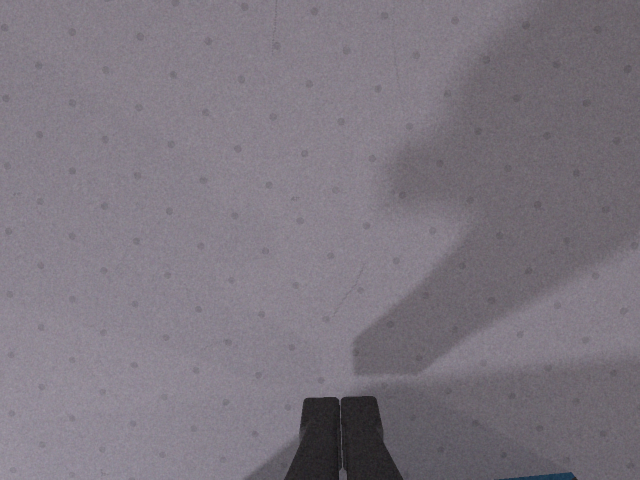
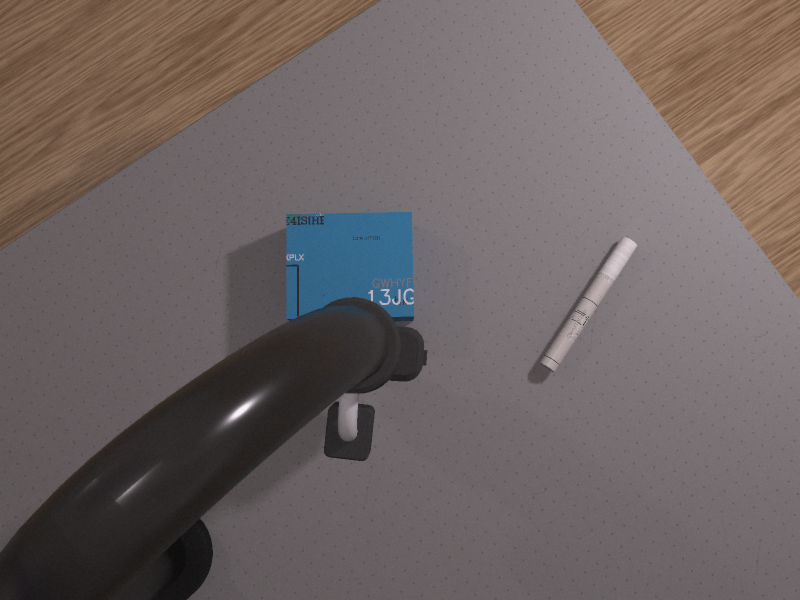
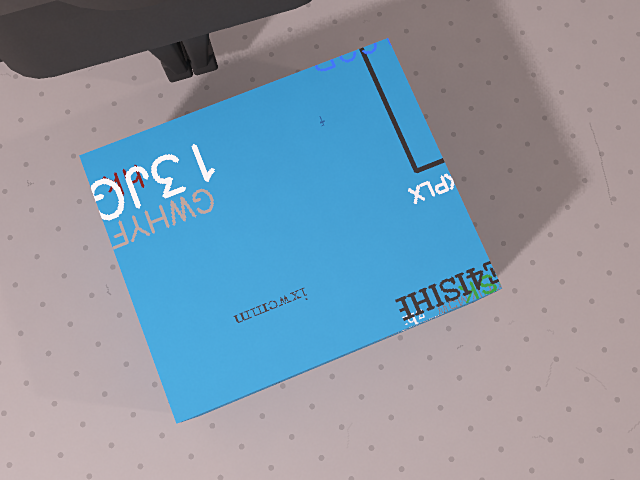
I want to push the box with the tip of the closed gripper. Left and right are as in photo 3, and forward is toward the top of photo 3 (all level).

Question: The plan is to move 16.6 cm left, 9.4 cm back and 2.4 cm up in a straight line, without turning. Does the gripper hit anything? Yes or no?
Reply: No
